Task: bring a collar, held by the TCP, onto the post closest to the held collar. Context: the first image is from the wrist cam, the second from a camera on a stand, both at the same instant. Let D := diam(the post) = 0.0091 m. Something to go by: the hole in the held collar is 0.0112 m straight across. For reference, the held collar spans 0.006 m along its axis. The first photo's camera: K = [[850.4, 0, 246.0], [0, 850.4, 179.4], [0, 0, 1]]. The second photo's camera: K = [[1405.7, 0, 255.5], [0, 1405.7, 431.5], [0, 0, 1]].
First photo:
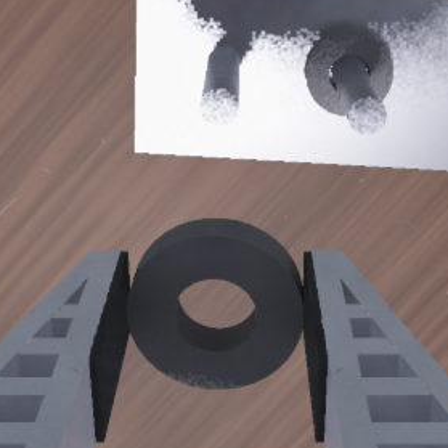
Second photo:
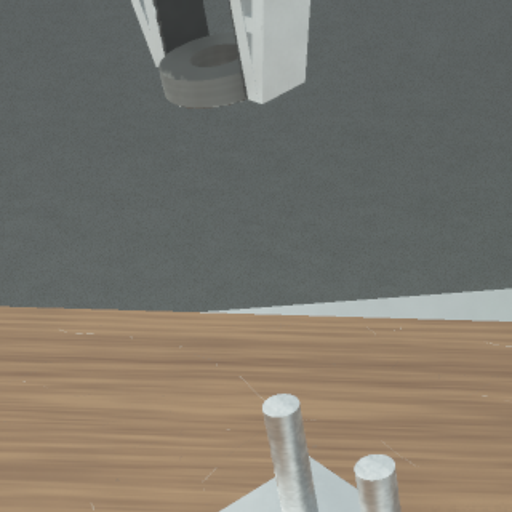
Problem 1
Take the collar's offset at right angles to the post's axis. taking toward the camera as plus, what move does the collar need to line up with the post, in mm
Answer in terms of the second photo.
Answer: -2.5 mm
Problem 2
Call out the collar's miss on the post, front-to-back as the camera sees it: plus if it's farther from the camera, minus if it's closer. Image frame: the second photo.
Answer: -2.5 mm
